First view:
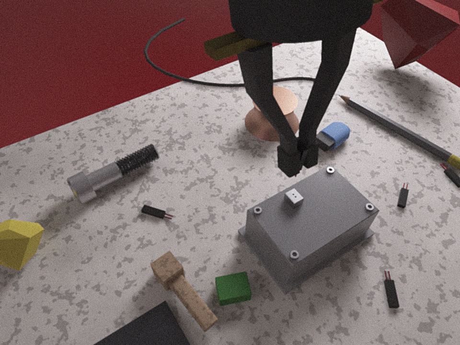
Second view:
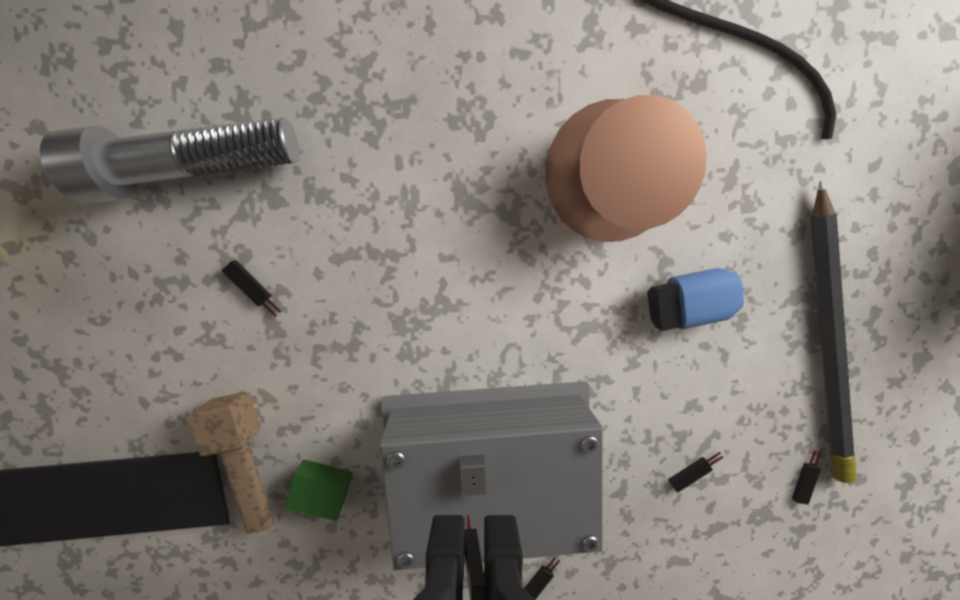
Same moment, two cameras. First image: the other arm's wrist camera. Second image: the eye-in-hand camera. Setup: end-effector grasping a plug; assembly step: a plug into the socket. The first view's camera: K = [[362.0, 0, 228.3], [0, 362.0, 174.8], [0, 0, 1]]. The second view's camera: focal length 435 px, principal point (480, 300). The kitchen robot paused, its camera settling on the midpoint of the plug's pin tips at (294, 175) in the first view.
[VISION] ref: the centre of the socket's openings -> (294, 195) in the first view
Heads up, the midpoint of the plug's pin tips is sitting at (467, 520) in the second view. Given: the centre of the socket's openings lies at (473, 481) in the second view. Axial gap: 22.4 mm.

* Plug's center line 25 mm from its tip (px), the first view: (302, 149)
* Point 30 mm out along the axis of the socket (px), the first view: (301, 168)
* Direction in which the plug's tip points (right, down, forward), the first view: [-0.06, 0.65, 0.75]
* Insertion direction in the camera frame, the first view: [-0.01, 0.63, 0.78]
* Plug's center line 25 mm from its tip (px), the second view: (477, 590)
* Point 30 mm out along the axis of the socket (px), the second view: (478, 545)
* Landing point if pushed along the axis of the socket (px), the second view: (465, 475)
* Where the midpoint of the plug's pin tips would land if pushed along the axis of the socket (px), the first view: (289, 194)
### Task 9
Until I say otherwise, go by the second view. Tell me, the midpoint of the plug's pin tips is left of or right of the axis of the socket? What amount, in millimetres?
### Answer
Left, 2.6 mm
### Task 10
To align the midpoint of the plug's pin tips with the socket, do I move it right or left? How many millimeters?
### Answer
Right, 2.6 mm
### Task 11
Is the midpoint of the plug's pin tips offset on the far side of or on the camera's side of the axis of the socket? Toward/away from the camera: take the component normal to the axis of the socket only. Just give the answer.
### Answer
Camera's side
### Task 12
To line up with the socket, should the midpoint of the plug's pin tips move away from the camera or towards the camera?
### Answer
Away
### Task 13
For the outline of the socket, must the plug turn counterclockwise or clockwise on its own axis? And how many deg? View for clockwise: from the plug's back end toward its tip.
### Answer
Can't tell exactly from this view: probably between 13.0 degrees clockwise and 15.0 degrees counterclockwise. A closer look or another angle would help.
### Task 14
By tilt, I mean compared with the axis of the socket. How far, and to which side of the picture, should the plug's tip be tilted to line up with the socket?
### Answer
3.7° to the right
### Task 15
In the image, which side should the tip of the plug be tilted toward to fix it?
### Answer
Right
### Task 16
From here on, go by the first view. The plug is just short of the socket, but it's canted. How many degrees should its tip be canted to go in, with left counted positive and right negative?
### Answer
-2.5°
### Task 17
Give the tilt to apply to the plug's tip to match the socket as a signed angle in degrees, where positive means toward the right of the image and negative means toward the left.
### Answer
+2.5°
